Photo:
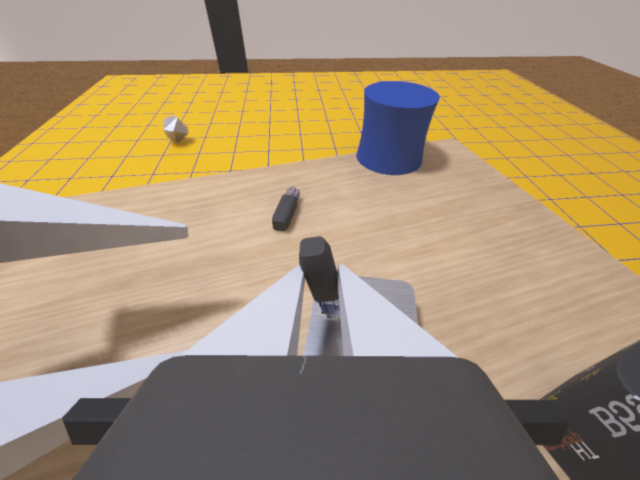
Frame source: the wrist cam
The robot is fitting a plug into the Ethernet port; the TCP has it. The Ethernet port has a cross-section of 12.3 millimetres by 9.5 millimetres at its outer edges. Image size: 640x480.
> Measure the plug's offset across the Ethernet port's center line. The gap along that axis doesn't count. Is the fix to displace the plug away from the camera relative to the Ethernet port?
Yes
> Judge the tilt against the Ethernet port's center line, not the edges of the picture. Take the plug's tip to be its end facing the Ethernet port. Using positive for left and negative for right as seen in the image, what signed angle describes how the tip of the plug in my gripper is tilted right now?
-12°
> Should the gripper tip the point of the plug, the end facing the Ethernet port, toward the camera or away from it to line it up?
Toward the camera
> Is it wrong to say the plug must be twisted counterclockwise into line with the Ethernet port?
Yes
